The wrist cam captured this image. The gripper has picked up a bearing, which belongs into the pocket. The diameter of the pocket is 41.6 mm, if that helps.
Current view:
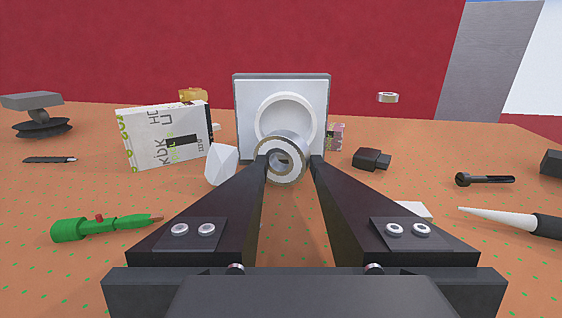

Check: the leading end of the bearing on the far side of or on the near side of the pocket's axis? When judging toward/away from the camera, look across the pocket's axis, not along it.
Far side
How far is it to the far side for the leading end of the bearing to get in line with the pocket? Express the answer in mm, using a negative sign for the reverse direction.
-20.3
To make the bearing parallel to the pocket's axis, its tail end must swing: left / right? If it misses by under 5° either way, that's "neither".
Right
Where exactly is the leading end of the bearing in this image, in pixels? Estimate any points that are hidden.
(285, 154)
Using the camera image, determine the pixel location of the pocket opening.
(285, 126)
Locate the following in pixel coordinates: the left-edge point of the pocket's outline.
(258, 127)
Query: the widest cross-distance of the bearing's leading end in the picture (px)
53 px
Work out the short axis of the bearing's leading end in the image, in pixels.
45 px
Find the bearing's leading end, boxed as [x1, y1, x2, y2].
[261, 129, 310, 178]
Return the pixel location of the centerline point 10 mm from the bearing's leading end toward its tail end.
(280, 160)
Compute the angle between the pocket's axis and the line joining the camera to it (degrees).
17°
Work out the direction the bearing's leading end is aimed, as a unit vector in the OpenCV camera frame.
[0.35, -0.41, 0.84]
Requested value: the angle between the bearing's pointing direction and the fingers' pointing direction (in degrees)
22°
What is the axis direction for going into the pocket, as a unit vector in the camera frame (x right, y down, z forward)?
[0.00, -0.42, 0.91]
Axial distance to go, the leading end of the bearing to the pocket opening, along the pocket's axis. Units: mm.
Can't tell exactly at this size: probably 0 to 18 mm. A closer look would settle it.
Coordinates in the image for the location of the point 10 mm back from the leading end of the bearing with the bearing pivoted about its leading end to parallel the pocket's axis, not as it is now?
(285, 160)
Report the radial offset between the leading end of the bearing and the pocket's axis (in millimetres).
20.4 mm
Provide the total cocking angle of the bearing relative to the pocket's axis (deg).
21°
